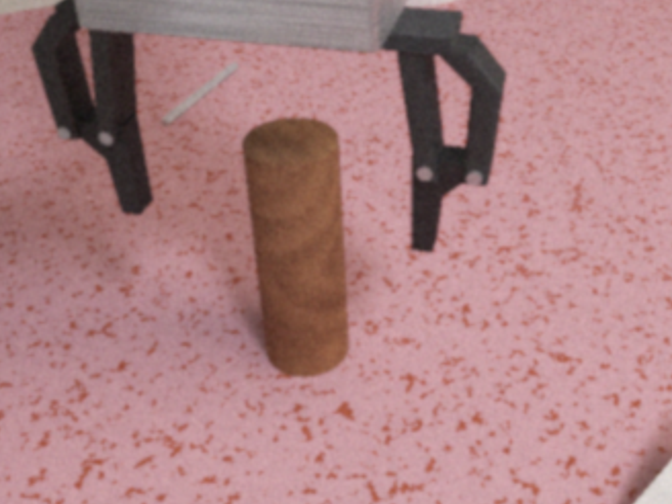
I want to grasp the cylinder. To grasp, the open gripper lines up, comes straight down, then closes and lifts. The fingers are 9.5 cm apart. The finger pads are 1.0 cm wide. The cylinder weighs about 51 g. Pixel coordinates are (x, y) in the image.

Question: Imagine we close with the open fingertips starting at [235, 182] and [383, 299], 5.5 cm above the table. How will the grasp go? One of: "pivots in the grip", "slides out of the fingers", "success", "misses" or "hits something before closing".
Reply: success
